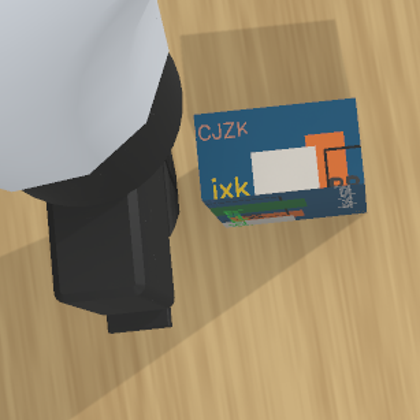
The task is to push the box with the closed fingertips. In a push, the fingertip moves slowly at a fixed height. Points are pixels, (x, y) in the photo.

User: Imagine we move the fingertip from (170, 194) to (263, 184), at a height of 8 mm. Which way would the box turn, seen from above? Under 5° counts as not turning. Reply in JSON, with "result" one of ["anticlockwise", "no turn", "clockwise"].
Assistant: {"result": "no turn"}

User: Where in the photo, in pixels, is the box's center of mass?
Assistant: (286, 167)

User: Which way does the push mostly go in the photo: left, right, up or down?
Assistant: right
